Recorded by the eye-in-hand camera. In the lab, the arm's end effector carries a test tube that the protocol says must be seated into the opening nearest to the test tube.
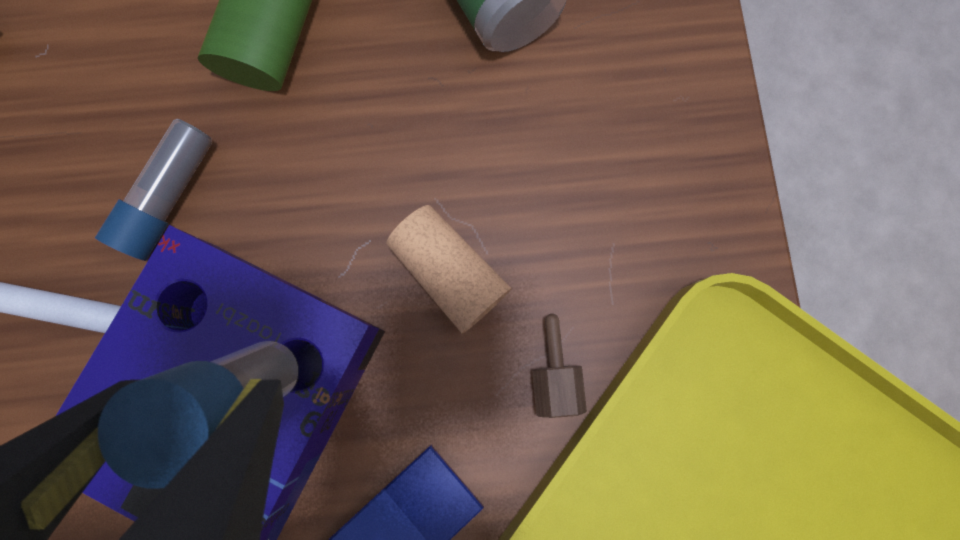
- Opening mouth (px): [296, 365]
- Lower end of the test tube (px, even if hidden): [270, 369]
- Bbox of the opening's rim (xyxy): [271, 339, 321, 390]
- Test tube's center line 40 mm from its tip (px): [173, 422]
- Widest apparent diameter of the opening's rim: 52 px
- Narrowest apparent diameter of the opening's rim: 49 px
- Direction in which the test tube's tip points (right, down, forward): [0.00, -0.03, 1.00]
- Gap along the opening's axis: 30.9 mm
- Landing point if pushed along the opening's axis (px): [310, 368]
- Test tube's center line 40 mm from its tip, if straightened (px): [175, 373]
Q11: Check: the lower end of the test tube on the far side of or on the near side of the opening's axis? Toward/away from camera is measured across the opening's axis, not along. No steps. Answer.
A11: Near side
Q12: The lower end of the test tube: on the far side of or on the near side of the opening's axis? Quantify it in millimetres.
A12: Near side, 4.0 mm
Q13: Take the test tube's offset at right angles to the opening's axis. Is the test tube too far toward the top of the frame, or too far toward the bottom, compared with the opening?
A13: Too far toward the bottom
